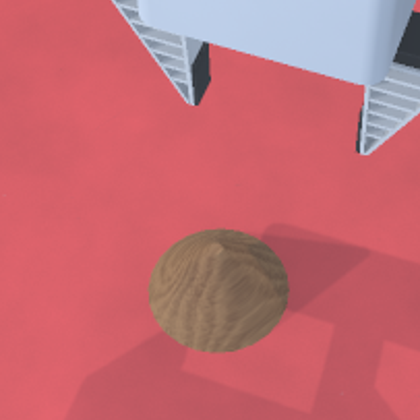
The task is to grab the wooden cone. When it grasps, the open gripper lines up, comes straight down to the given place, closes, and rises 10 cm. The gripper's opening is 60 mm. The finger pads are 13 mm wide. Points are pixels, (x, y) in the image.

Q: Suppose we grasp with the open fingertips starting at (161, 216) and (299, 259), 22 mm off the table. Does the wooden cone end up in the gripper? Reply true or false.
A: false
